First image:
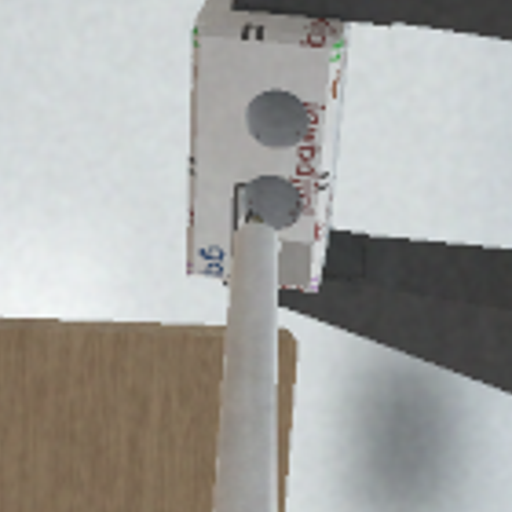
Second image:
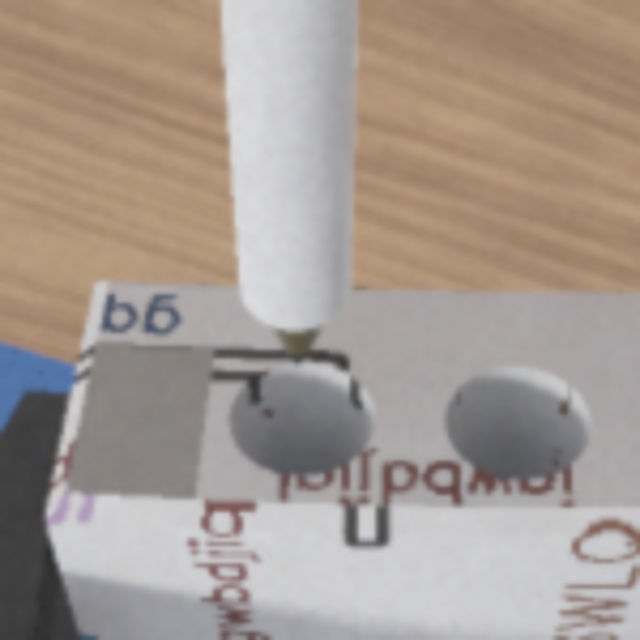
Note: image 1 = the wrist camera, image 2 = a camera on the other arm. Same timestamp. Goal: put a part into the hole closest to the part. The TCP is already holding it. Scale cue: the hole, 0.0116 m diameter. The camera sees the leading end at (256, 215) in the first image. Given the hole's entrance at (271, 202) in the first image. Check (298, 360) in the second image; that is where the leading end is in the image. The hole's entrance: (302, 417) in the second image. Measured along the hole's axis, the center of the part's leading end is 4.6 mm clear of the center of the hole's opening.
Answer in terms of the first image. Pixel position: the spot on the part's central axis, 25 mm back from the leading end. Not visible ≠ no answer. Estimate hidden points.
(253, 288)
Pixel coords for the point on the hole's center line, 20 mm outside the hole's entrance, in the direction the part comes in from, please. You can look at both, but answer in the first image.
(255, 259)
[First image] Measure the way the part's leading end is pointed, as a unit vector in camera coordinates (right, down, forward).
[0.01, -0.65, 0.76]
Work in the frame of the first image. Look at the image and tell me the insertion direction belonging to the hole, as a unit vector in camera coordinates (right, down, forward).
[0.14, -0.66, 0.74]
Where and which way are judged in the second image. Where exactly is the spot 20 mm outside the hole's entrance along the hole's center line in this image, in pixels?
(293, 237)
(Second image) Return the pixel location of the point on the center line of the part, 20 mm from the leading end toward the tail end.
(293, 193)
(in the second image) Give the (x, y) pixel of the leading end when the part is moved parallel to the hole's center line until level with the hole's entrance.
(299, 397)
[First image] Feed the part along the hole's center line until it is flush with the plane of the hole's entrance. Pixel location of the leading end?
(260, 203)
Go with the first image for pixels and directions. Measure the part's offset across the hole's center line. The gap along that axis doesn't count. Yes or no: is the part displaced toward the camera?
No
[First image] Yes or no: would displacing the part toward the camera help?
Yes
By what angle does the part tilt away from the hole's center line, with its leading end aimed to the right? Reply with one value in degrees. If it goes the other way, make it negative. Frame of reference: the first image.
-7
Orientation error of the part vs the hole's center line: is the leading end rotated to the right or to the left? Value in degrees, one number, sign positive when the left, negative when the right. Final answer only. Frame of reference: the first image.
7
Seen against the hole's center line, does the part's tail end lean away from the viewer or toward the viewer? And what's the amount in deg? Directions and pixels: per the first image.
3° toward
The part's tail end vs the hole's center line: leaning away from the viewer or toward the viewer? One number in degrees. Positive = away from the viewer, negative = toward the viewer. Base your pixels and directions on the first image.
-3
